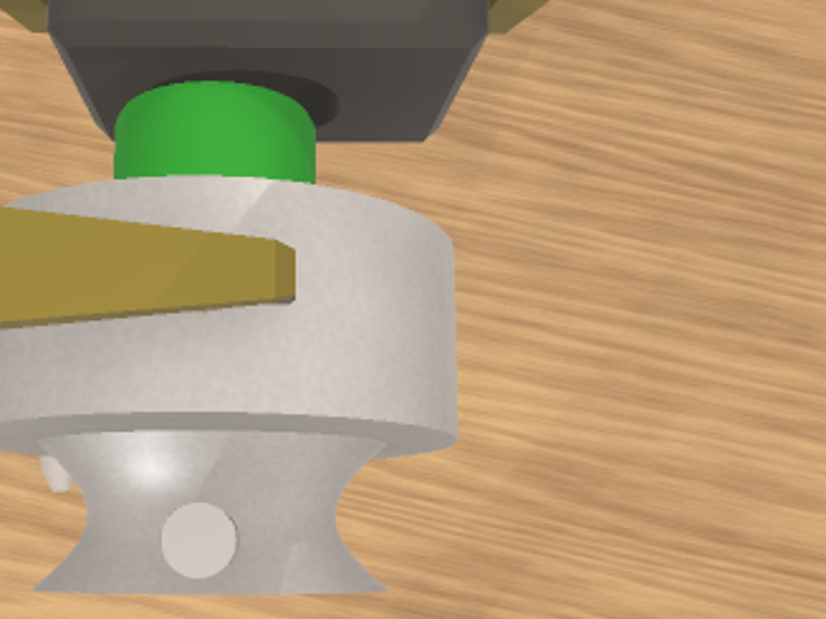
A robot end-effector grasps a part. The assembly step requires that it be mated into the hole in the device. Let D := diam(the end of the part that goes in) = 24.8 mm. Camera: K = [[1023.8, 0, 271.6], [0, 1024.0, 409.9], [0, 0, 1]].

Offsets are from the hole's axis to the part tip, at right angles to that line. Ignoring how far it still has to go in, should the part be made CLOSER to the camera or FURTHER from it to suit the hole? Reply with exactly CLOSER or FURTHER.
FURTHER

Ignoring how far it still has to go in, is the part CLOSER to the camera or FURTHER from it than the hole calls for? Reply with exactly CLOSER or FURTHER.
CLOSER

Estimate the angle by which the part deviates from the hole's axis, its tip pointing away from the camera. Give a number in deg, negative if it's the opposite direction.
5.4

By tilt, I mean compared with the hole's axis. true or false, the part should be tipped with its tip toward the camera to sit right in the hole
true

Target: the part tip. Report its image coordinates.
(215, 124)

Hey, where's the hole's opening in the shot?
(241, 107)

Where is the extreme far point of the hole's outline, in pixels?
(240, 138)

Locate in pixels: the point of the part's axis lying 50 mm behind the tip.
(211, 528)

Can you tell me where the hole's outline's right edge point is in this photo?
(341, 109)

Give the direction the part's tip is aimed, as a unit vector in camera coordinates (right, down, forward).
[0.00, -0.99, 0.14]

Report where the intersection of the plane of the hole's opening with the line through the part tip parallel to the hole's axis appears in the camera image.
(216, 96)
